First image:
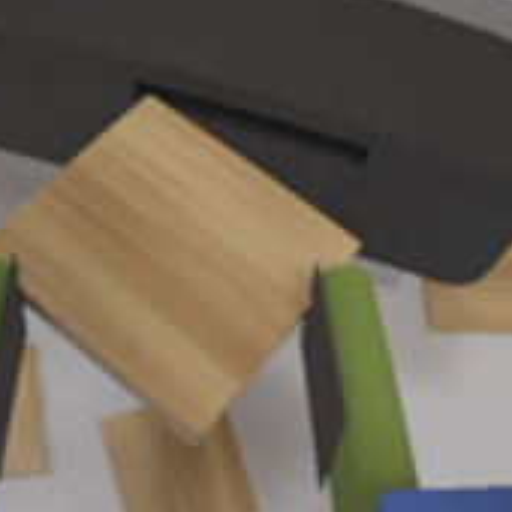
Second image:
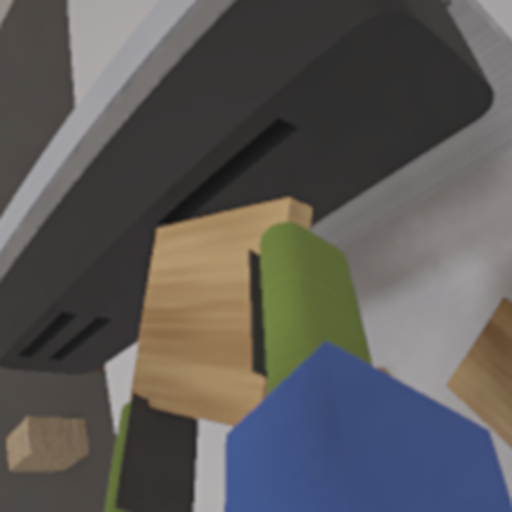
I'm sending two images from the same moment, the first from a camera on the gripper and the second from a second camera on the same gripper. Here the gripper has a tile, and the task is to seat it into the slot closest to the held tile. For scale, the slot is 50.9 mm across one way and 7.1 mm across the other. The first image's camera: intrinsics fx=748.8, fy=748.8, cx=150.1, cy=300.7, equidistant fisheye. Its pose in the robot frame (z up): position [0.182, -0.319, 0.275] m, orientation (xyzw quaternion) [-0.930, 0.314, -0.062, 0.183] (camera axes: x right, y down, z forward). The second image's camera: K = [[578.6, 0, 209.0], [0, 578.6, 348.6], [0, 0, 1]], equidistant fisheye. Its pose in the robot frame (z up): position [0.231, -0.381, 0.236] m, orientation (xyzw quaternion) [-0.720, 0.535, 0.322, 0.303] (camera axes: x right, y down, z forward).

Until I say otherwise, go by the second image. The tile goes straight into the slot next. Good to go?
Not yet. Swing the tile's back end 18° to the right and 13° toward the viewer, pivoting on its leading end. Move the tile 1.0 mm to the right and 5.8 mm away from the viewer. Then push it straight in.
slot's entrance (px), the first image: x=250, y=121
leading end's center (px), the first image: x=248, y=174
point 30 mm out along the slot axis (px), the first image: x=208, y=243
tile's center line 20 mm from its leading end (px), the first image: x=182, y=240
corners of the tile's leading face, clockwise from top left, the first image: x=149, y=95, x=360, y=242, x=351, y=260, x=148, y=116
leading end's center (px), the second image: x=225, y=218
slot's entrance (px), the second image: x=222, y=178
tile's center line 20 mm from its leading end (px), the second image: x=212, y=300
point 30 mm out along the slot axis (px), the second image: x=240, y=281
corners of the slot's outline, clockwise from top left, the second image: x=157, y=222, x=278, y=117, x=299, y=127, x=177, y=227
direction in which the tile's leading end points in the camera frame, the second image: [0.15, -0.99, 0.07]
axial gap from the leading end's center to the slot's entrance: 15.8 mm
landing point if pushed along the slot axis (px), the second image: x=215, y=166
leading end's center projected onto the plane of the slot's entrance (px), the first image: x=269, y=112

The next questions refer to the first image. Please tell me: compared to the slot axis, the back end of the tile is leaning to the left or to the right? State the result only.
left
